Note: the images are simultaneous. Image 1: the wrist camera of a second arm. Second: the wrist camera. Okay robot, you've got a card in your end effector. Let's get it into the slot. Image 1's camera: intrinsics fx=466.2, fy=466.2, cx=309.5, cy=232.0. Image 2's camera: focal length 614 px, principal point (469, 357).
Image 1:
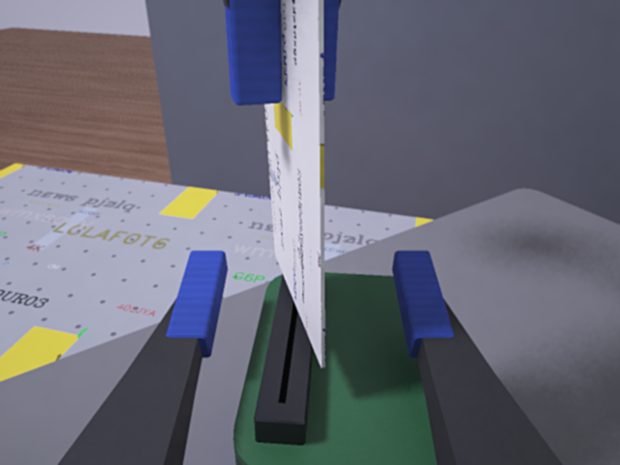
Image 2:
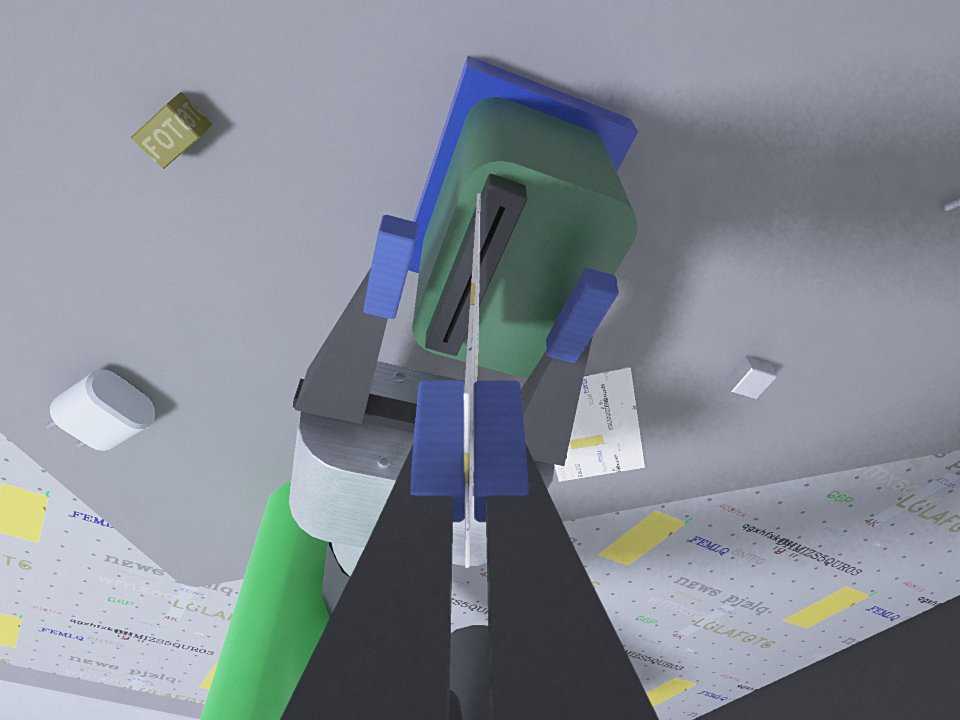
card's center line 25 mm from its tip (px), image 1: (292, 228)
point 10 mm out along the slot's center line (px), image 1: (293, 297)
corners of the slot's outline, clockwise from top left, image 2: (499, 207), (504, 209), (447, 342), (442, 340)
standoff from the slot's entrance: 4.2 mm
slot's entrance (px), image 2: (471, 280)
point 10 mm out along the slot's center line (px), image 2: (471, 297)
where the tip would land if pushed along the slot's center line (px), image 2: (477, 267)
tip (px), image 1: (296, 302)

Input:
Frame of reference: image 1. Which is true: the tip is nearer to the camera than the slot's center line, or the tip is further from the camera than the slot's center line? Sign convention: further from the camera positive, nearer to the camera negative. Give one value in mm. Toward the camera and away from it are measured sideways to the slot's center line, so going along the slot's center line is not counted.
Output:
5.1

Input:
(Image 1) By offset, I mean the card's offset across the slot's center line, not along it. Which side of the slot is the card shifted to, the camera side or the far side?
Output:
The far side, 5.1 mm.
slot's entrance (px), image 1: (293, 324)
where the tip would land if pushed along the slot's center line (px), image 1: (295, 312)
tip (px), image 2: (478, 274)
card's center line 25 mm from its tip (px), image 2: (475, 320)

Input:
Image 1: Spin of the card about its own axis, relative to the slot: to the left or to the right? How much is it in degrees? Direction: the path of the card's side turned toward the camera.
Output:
20° right
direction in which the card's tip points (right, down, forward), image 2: [0.04, -0.62, 0.78]

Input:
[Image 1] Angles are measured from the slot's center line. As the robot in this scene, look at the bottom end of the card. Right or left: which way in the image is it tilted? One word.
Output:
right

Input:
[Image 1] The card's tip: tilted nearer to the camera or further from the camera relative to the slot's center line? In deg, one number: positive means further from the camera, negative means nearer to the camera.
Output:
-1

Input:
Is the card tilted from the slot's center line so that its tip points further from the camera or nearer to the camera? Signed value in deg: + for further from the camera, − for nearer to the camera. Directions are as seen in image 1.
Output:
-1
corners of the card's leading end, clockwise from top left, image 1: (275, 257), (278, 256), (323, 363), (319, 364)
